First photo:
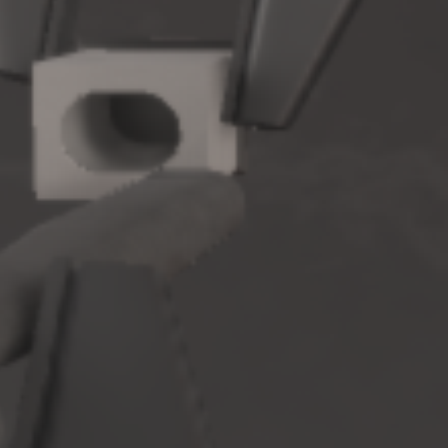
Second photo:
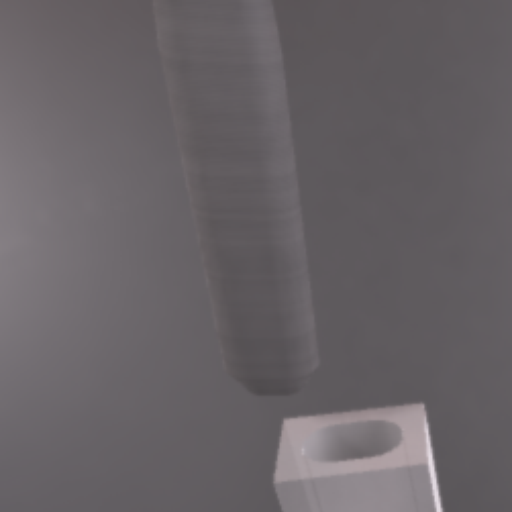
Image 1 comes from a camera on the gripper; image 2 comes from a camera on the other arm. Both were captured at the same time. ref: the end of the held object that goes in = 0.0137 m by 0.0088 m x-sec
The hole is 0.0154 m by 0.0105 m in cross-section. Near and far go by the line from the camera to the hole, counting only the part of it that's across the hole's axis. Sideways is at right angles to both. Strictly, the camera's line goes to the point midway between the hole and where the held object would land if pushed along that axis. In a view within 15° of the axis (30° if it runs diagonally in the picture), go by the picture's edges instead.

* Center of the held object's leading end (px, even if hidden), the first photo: (198, 200)
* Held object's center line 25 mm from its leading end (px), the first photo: (144, 231)
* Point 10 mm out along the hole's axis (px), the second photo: (339, 383)
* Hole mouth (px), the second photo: (353, 440)
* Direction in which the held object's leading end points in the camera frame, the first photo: [0.11, -0.17, 0.98]
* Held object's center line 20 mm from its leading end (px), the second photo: (255, 260)
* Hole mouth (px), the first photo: (120, 132)
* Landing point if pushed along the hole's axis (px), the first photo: (204, 193)
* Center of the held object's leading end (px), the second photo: (275, 387)
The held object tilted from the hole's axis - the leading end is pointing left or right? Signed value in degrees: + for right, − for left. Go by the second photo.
-6
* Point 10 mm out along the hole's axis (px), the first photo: (106, 140)
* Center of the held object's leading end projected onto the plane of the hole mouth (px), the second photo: (286, 421)
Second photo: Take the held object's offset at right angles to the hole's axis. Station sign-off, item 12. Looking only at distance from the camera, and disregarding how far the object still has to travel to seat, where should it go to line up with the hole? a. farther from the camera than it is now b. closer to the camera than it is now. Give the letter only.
b
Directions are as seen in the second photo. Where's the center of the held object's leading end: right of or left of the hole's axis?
Left
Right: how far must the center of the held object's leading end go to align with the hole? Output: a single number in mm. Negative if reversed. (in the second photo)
9
